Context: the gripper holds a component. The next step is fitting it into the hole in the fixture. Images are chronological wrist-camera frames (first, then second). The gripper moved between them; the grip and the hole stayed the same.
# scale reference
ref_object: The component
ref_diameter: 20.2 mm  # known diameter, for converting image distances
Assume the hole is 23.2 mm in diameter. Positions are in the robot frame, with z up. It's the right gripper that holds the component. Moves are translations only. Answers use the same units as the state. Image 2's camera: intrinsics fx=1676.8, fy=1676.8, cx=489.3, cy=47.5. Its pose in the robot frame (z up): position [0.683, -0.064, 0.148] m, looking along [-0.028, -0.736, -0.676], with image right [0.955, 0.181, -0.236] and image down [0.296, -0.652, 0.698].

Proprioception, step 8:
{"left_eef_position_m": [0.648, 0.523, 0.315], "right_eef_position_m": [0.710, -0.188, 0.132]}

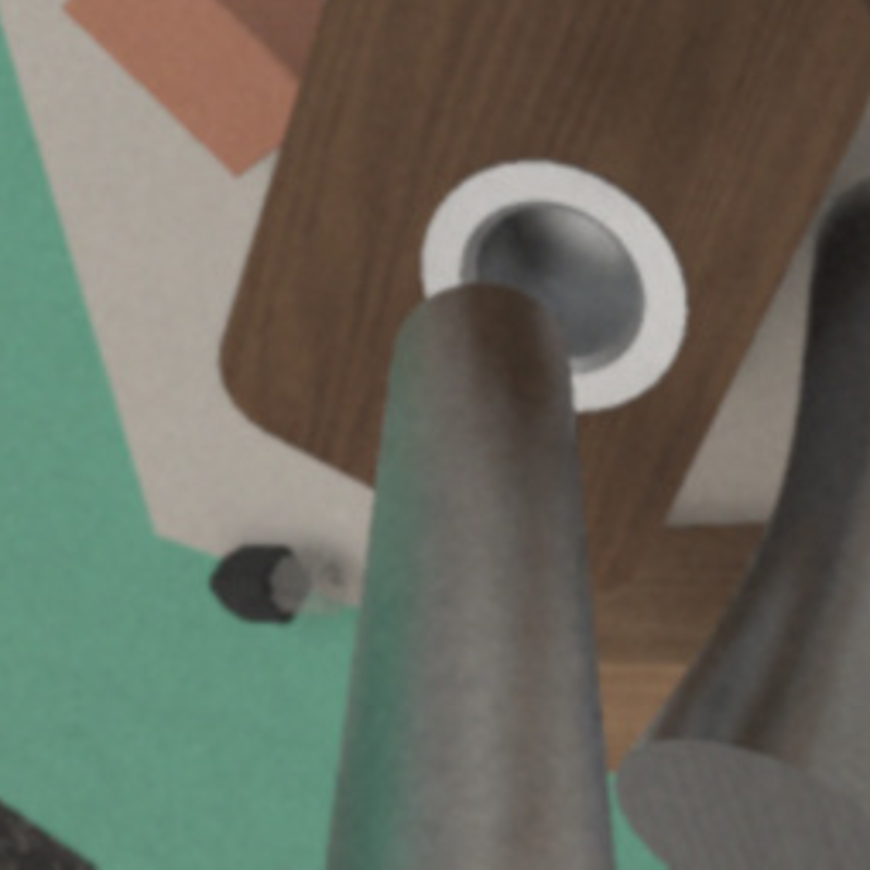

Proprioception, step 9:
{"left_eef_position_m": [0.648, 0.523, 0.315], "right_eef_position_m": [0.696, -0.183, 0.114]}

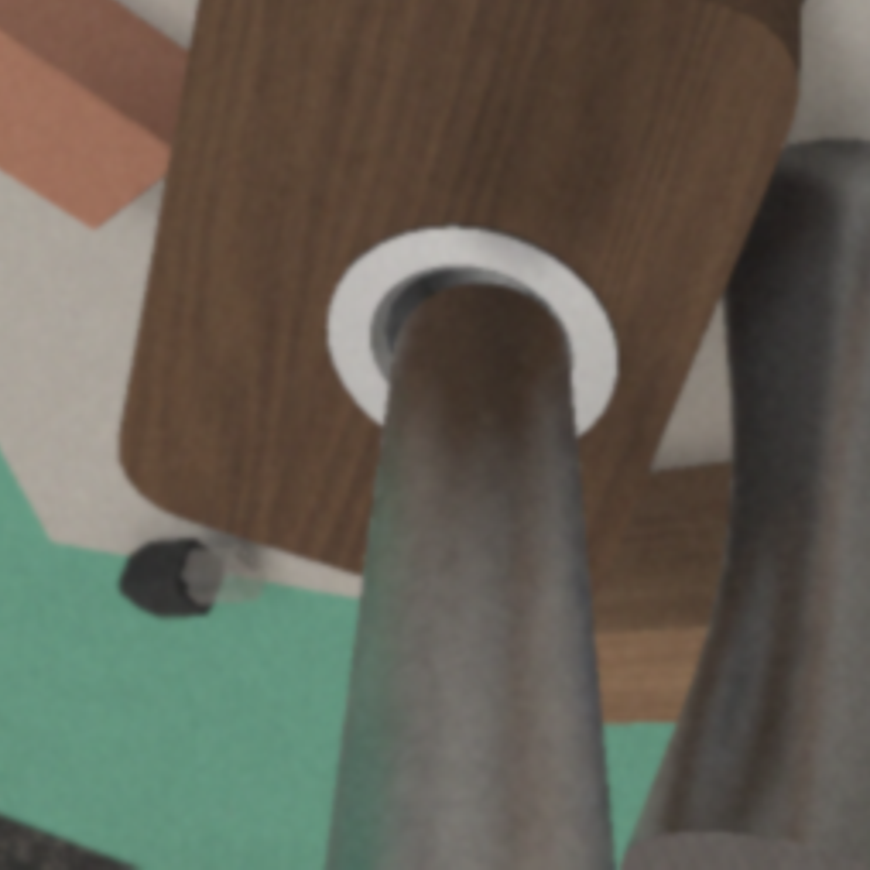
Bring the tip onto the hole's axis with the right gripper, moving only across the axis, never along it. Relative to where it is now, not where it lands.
[-0.001, -0.015, 0.005]
